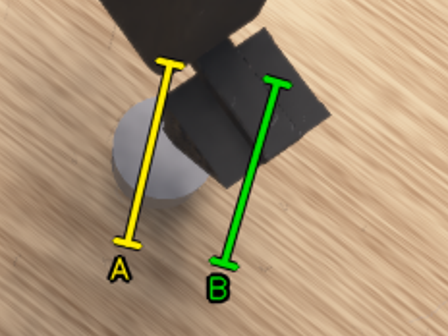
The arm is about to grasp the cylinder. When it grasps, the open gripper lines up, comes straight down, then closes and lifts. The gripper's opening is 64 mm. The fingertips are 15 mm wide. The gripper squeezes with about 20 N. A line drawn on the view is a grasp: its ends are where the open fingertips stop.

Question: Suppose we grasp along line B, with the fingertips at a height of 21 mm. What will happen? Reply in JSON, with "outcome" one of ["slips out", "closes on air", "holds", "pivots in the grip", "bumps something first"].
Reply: {"outcome": "closes on air"}
